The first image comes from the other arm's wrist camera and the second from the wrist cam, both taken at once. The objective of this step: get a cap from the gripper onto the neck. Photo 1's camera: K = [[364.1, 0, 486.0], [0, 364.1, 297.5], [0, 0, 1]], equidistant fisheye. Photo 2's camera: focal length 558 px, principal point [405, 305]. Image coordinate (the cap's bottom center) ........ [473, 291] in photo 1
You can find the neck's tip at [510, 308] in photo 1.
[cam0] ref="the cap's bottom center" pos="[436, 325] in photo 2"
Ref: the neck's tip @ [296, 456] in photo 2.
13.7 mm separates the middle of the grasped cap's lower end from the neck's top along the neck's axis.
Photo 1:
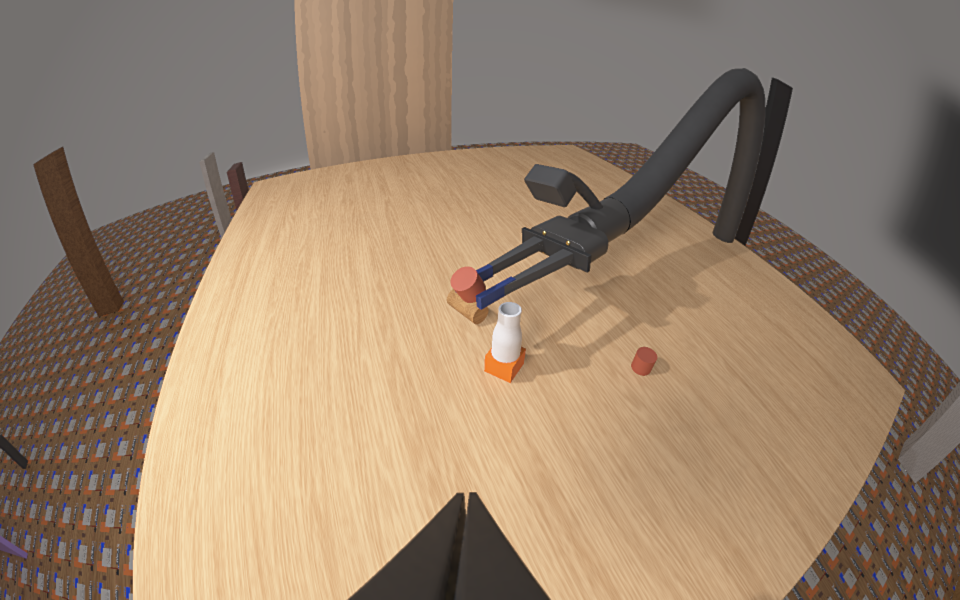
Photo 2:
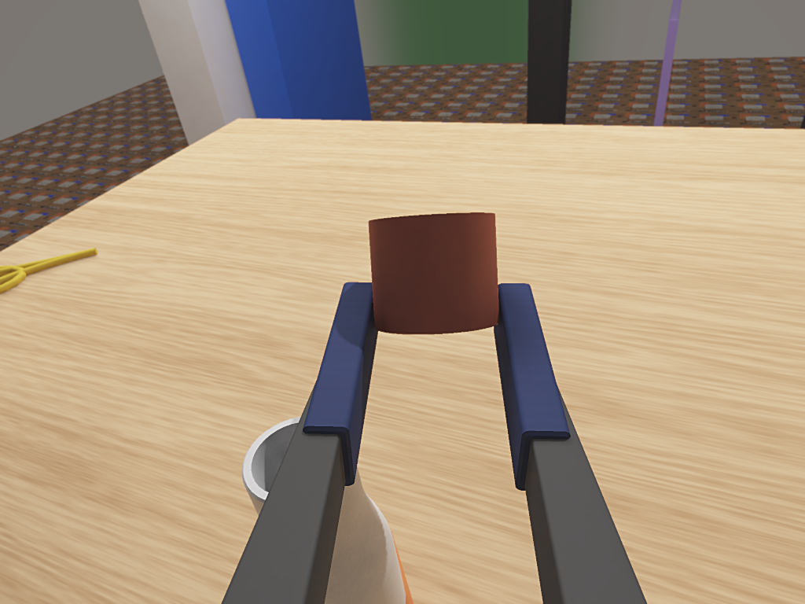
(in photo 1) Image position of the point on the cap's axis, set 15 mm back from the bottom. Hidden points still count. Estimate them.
[466, 282]

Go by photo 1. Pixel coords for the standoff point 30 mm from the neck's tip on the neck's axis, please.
[512, 282]

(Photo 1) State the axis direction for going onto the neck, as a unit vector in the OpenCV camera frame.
[-0.03, 0.79, 0.62]

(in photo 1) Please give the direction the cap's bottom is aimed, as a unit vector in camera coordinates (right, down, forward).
[0.37, 0.50, 0.79]

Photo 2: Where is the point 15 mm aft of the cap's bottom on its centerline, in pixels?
[433, 252]

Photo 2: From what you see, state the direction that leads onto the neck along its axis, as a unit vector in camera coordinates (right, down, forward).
[0.11, 0.81, 0.58]

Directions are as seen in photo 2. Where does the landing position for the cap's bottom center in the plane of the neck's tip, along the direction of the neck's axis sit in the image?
[441, 373]

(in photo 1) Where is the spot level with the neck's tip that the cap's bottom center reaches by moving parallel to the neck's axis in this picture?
[473, 302]

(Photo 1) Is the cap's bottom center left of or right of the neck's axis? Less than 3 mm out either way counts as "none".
Left

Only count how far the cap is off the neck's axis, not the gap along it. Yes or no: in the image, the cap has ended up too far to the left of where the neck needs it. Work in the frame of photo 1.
Yes

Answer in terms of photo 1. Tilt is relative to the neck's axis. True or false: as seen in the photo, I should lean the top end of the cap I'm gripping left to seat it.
False

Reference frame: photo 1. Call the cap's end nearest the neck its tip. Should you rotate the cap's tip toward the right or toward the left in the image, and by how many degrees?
Toward the left, 22°

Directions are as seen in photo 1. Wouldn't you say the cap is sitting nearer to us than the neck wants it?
No

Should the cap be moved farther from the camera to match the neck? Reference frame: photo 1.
No

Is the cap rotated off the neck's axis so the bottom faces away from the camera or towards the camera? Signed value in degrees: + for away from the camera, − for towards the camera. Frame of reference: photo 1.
21

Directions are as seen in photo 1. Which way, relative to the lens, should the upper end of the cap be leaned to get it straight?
Away from the lens

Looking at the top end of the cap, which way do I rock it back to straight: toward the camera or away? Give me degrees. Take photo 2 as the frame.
Toward the camera, 29°

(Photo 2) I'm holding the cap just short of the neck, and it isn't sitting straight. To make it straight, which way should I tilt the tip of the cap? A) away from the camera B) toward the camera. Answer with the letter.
A
